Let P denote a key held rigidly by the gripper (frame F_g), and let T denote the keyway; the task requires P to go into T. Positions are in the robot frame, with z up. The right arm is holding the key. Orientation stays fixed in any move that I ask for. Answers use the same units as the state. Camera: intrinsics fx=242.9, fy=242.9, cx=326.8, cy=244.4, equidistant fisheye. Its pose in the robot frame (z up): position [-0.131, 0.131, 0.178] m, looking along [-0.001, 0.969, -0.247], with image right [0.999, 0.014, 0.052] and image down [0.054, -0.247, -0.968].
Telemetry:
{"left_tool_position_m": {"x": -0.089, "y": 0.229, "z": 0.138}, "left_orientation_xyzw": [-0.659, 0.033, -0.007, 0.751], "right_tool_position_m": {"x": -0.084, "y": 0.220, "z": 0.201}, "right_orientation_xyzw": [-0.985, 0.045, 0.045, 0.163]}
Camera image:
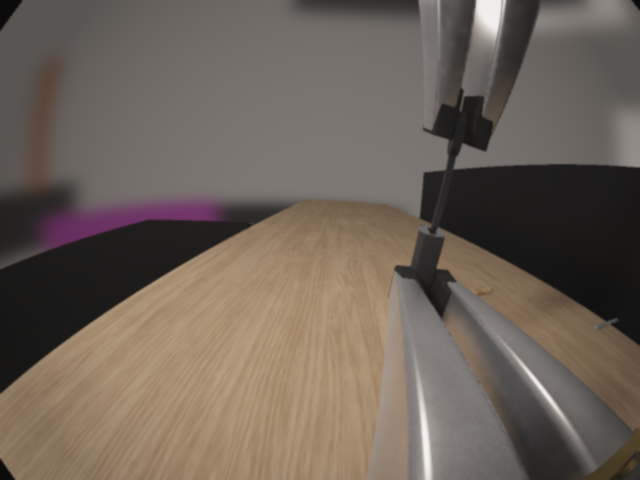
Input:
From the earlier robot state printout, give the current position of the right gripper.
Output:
{"x": -0.084, "y": 0.220, "z": 0.201}
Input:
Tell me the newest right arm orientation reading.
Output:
[-0.985, 0.045, 0.045, 0.163]
